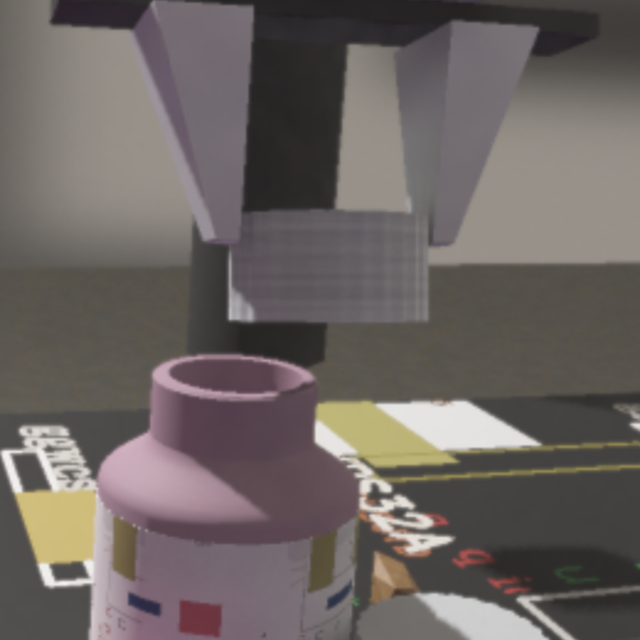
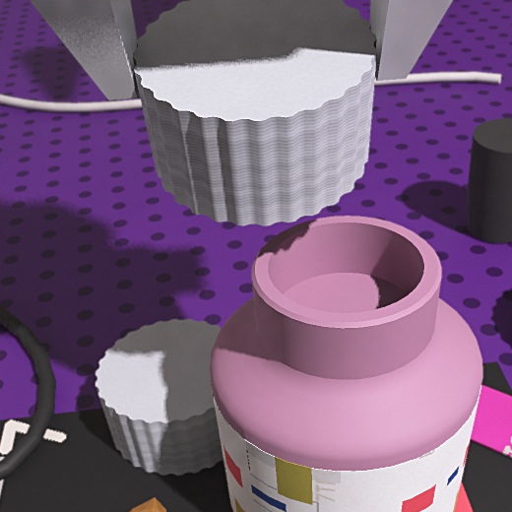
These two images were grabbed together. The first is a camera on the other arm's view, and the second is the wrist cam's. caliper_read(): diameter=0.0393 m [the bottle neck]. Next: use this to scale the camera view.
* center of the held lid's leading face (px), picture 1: [327, 320]
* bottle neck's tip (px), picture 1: [235, 374]
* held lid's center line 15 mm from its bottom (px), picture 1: [327, 253]
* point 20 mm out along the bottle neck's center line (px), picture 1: [240, 292]
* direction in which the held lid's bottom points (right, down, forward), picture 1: [0.00, 1.00, -0.05]
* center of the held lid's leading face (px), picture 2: [261, 151]
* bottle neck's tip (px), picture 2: [345, 264]
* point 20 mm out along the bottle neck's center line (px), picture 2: [346, 175]
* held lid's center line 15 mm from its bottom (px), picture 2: [256, 86]
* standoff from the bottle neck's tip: 17.3 mm
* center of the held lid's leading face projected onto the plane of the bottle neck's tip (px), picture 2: [266, 223]
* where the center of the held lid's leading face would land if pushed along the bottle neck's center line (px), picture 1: [322, 395]

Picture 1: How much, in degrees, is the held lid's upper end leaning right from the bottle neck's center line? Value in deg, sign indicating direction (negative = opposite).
-4

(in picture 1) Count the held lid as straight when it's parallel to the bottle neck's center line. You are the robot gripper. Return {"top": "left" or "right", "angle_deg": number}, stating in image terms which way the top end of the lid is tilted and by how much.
{"top": "left", "angle_deg": 4}

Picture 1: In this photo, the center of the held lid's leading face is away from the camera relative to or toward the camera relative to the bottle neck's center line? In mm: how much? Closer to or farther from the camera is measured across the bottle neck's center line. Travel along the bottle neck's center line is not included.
12.6 mm toward

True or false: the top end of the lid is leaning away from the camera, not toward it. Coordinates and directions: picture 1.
True

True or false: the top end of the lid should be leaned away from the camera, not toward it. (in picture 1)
False
